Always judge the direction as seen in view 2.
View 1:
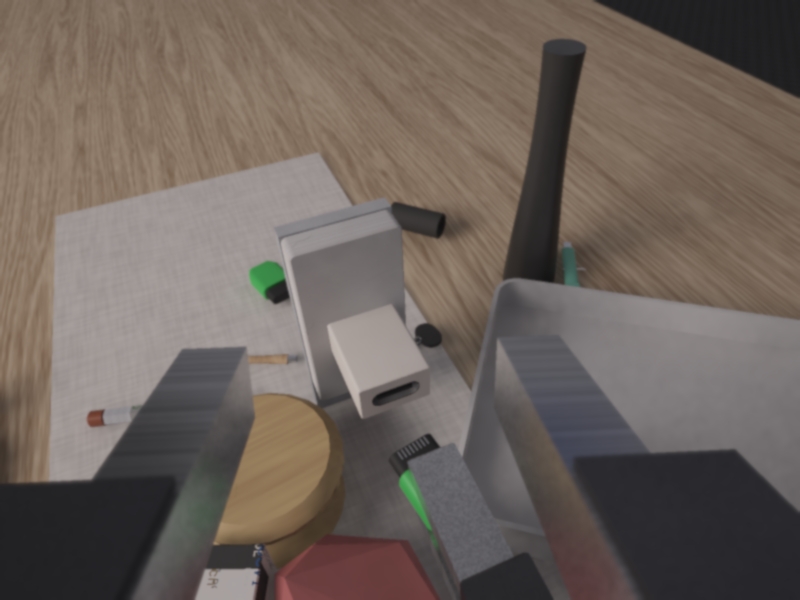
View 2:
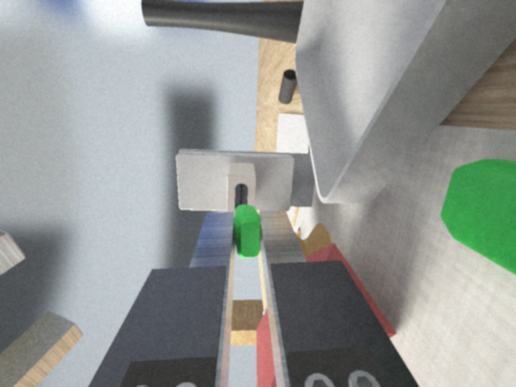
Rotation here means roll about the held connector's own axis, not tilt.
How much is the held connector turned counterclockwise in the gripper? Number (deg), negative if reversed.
-3
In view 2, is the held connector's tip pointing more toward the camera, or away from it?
away
